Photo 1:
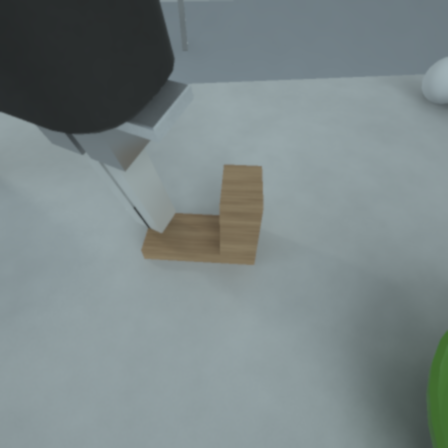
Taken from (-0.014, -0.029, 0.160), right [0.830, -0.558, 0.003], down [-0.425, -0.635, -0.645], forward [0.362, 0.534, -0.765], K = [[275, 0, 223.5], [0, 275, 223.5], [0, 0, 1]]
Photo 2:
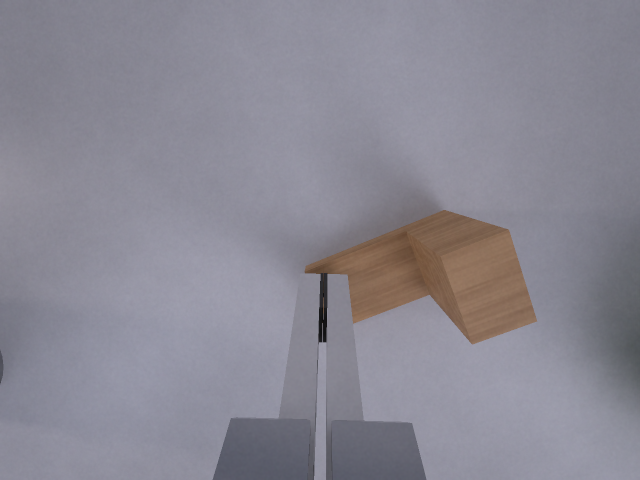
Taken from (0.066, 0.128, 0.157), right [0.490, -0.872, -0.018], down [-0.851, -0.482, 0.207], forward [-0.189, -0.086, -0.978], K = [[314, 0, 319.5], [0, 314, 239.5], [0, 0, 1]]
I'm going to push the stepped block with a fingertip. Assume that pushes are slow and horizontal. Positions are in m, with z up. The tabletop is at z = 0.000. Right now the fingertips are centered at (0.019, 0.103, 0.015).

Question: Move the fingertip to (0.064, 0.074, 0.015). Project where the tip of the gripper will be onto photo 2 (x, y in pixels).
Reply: (425, 237)

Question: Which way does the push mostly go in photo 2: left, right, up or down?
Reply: right

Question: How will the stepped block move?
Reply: It slides, and turns clockwise by about 25° (seen from above).

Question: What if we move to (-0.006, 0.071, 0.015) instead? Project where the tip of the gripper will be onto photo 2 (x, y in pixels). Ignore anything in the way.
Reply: (354, 360)

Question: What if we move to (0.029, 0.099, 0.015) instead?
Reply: (341, 275)
